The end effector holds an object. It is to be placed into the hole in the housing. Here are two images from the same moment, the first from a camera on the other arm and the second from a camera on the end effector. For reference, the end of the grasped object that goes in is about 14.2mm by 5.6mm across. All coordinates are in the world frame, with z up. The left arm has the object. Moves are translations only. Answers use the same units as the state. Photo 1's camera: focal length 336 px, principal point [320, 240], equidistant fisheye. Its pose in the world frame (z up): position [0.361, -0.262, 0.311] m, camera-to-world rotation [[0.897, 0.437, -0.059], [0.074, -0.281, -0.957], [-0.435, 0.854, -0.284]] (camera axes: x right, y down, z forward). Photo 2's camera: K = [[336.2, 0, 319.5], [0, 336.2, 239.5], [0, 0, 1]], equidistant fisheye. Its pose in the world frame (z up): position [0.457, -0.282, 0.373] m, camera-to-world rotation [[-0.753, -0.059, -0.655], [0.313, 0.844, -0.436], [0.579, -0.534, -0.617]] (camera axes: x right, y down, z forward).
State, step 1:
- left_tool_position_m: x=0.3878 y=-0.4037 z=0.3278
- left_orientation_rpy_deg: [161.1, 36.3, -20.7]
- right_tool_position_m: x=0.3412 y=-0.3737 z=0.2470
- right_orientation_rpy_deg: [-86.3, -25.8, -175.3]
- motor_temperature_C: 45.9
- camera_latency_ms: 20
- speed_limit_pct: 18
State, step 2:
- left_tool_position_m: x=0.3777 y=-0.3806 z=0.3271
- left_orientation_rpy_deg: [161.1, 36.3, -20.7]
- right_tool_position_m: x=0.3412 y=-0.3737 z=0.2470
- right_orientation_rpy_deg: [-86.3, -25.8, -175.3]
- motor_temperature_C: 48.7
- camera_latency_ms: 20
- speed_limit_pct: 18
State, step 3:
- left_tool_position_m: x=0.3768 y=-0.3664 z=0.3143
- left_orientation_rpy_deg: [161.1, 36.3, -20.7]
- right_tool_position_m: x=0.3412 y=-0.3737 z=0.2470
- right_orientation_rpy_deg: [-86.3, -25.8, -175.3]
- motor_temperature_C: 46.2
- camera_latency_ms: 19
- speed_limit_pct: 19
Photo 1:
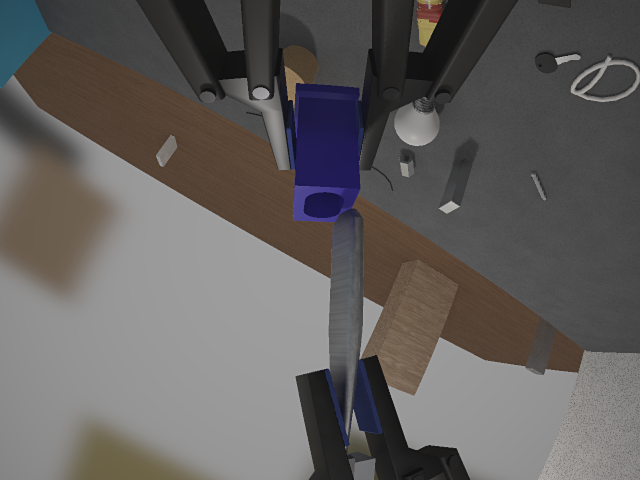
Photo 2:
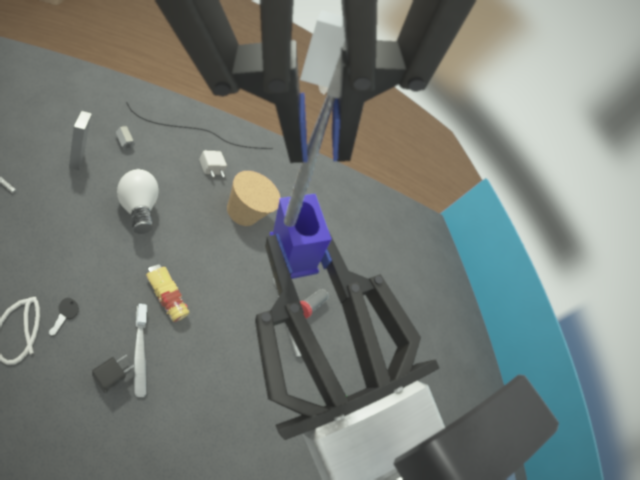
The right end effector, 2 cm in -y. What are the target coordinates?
x=0.3412 y=-0.3937 z=0.2470
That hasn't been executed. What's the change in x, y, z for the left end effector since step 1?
x=-0.0110 y=0.0373 z=-0.0135
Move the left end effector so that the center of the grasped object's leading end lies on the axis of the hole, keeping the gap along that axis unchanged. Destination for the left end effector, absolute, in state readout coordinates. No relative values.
x=0.3691 y=-0.3668 z=0.3179
